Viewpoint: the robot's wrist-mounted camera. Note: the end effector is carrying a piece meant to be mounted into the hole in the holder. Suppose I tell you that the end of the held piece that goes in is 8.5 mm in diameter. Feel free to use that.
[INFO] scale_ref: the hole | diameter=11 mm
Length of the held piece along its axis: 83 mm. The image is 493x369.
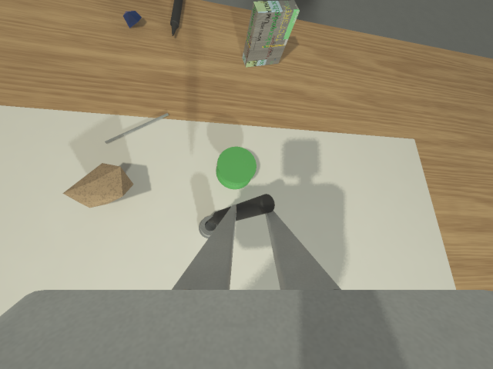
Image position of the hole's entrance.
[210, 225]
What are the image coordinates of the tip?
[208, 221]
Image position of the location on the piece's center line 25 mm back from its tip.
[221, 217]
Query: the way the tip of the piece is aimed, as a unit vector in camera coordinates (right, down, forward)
[-0.58, 0.28, 0.77]
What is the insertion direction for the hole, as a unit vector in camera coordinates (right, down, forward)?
[-0.18, 0.29, 0.94]
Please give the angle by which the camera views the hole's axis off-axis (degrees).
6
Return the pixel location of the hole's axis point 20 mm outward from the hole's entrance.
[211, 223]
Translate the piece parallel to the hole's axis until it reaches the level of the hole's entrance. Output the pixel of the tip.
[208, 222]
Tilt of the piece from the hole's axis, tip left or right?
Left
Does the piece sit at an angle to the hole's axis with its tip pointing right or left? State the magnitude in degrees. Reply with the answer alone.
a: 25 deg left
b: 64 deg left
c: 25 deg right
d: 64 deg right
a
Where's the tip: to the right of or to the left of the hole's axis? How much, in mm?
2.5 mm left
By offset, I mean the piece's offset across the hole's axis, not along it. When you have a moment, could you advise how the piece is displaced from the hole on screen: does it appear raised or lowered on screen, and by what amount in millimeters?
Raised, 2.3 mm
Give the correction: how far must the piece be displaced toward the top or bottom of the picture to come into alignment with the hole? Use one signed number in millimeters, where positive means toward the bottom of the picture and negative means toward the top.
+2.3 mm
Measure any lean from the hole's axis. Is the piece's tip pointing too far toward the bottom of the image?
Yes
